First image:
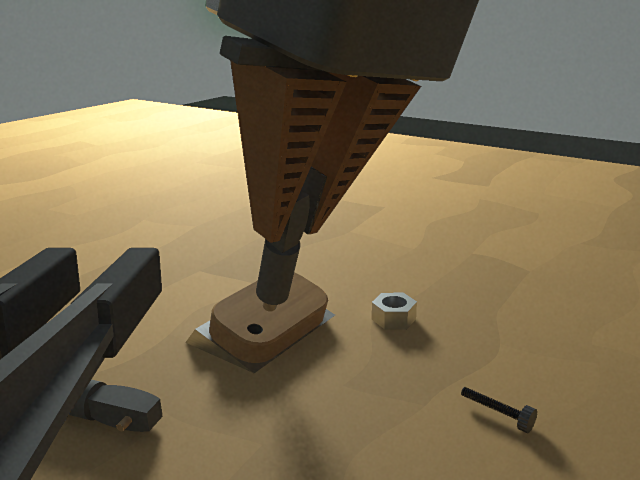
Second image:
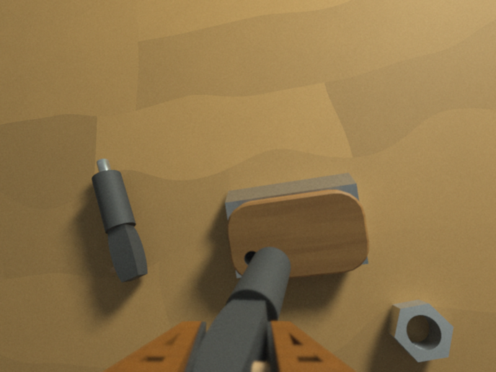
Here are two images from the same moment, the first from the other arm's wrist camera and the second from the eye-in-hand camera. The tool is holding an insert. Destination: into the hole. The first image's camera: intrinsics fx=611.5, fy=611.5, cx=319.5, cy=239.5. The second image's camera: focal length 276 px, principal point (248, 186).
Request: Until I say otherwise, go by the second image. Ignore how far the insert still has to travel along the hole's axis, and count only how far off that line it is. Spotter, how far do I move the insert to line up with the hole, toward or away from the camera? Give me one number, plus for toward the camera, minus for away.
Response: -6 mm
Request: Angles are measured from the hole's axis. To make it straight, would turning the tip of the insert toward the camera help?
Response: No
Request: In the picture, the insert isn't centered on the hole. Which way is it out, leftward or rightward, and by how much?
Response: Rightward, 9 mm
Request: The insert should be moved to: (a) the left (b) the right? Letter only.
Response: a
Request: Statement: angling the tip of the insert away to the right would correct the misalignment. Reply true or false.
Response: false
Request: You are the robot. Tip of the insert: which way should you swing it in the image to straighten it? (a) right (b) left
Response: b
